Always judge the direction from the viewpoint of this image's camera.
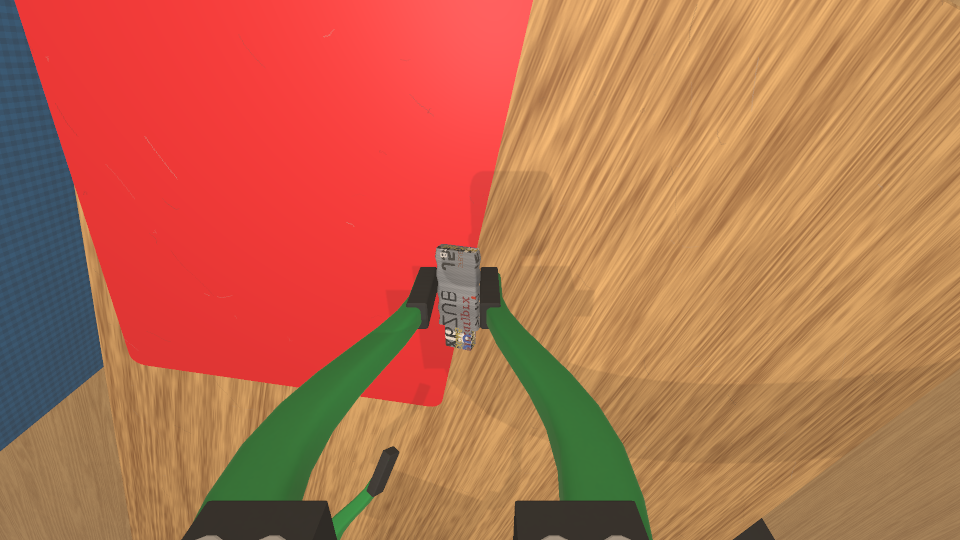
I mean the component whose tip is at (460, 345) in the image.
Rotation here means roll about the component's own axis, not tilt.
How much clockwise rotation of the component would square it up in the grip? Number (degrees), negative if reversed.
-20
